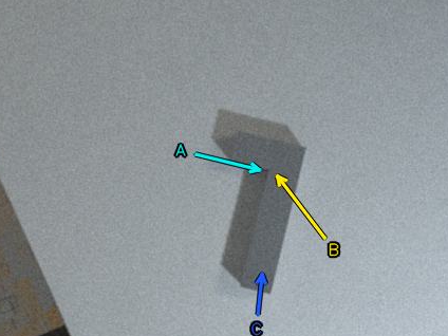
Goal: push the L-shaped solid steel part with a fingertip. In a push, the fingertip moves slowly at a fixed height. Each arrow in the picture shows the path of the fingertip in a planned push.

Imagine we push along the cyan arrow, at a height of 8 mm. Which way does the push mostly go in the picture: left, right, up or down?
right

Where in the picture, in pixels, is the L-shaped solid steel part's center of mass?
(269, 203)

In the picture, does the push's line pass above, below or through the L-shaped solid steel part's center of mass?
Above it

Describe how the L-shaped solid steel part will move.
It slides, and turns clockwise by about 20° (seen from above).
